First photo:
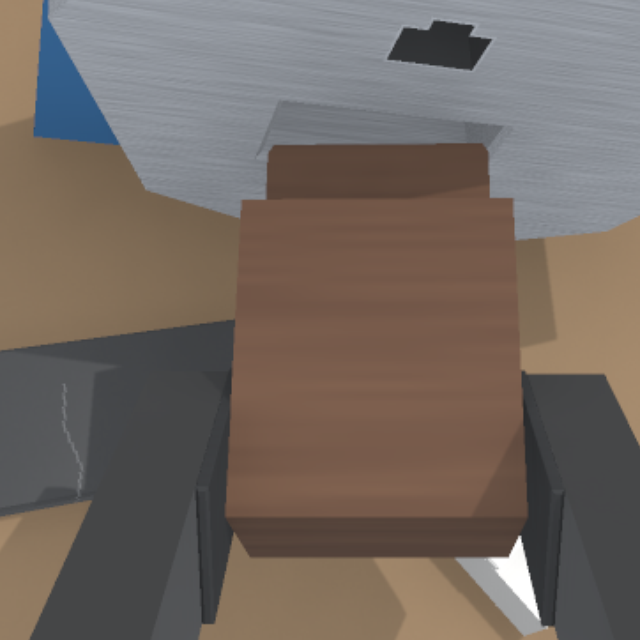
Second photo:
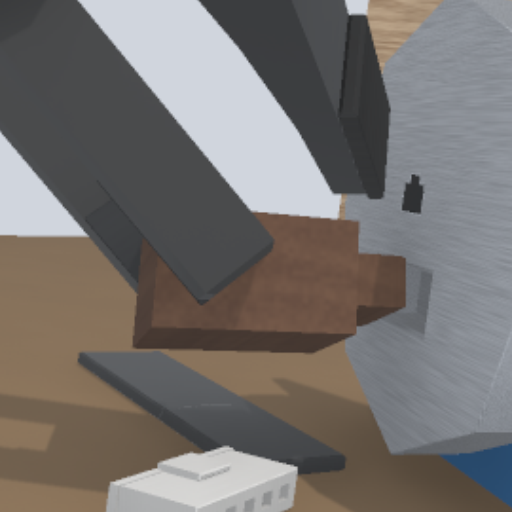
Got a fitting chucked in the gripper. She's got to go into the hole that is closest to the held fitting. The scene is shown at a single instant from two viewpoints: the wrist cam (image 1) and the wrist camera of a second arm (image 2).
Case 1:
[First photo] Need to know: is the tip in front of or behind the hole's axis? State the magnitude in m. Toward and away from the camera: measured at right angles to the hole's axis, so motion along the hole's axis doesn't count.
0.0000 m

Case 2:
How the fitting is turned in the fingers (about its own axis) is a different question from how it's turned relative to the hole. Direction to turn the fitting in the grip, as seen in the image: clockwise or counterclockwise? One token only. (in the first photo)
clockwise

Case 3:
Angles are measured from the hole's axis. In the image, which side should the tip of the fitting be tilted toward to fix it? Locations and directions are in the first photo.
Left

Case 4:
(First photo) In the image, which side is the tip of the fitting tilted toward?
Right

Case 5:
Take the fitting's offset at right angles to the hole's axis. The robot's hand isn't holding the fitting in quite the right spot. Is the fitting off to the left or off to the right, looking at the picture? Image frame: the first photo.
It's off to the left.

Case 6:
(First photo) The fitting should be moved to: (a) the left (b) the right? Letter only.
b

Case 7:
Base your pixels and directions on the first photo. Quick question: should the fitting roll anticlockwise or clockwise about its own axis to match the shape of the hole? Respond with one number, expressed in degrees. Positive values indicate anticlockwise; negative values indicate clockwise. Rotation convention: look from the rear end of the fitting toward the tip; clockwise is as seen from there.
-18.3

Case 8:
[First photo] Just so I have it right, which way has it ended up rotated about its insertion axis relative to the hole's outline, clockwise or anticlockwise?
Anticlockwise

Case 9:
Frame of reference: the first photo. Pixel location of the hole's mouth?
(383, 143)

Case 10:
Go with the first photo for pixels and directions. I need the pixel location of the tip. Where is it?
(378, 164)

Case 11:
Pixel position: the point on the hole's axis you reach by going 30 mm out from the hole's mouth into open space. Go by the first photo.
(397, 327)

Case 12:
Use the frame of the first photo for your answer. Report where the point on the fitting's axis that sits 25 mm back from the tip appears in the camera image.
(378, 319)

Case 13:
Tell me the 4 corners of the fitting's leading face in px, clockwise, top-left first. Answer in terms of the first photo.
(273, 144), (482, 143), (477, 182), (281, 183)

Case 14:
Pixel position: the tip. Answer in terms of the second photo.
(385, 293)

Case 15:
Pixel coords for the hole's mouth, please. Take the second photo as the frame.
(399, 293)

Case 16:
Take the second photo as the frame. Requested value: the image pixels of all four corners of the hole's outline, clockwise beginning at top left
(379, 256), (431, 274), (422, 335), (371, 310)

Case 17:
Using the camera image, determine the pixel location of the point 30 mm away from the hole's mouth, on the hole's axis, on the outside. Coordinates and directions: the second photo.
(282, 285)

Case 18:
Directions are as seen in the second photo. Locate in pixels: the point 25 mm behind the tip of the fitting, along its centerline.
(285, 287)

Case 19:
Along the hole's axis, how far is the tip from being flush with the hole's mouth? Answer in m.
0.0035 m

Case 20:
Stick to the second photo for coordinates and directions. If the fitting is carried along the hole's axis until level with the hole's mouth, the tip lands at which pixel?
(398, 294)

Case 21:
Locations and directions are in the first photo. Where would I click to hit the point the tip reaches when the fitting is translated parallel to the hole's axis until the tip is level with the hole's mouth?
(376, 143)

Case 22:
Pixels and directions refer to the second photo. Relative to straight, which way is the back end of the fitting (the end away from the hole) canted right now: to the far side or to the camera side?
Far side

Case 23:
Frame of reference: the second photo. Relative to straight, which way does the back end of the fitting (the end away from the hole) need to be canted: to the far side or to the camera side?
Camera side
